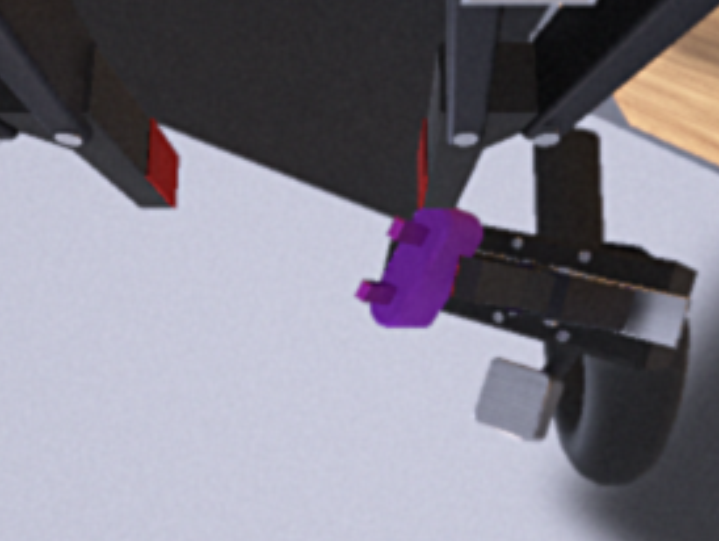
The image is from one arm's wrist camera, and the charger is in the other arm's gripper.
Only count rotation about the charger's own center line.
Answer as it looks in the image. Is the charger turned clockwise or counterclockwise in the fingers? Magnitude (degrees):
Clockwise, 19 degrees
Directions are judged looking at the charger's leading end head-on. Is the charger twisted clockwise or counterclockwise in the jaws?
Clockwise
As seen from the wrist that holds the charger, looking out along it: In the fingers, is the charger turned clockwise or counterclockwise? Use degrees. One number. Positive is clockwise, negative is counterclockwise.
-19
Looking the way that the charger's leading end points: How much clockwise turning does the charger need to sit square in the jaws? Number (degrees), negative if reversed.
+19
